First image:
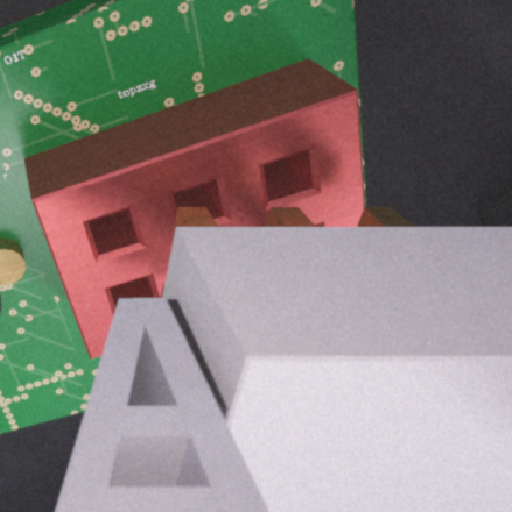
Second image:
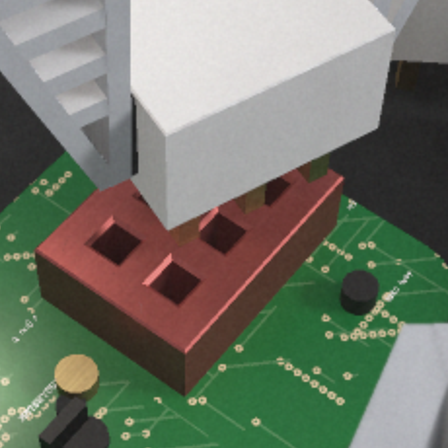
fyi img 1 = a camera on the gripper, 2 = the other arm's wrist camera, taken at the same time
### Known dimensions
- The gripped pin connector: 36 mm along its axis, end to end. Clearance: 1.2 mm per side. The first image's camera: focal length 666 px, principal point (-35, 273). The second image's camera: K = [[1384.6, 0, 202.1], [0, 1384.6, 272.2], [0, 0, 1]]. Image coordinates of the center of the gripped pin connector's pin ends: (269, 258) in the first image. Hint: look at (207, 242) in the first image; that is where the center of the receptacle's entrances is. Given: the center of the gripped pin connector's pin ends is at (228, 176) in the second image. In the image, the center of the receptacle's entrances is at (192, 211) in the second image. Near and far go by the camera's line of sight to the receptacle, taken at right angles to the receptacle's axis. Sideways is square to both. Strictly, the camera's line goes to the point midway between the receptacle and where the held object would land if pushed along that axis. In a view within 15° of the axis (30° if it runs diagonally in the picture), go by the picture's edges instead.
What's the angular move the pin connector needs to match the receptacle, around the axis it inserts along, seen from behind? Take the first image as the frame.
21 degrees counterclockwise
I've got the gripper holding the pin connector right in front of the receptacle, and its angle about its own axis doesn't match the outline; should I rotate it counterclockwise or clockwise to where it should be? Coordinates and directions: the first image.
Rotate it 21° counterclockwise.
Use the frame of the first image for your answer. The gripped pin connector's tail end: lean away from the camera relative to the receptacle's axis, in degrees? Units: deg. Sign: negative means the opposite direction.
0
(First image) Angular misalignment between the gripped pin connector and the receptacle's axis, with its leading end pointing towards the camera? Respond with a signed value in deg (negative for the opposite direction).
0
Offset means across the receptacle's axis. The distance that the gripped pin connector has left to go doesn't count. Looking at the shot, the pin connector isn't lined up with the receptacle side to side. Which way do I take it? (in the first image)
Left
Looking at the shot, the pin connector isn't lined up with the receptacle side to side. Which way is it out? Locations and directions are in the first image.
Right
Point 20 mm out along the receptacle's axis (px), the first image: (260, 330)
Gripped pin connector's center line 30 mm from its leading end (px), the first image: (387, 419)
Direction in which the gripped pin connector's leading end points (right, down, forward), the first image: [0.00, -0.54, 0.84]
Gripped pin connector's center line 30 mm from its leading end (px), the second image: (233, 48)
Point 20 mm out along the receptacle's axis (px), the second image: (192, 134)
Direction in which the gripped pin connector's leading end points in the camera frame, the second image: [-0.01, 0.55, 0.84]
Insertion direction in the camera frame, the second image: [-0.01, 0.54, 0.84]
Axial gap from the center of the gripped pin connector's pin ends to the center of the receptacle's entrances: 4.6 mm
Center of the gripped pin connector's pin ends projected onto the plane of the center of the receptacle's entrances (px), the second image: (227, 193)
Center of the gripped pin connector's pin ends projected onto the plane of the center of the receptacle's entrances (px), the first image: (257, 241)
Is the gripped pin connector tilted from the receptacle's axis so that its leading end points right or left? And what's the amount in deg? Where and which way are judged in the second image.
0 degrees
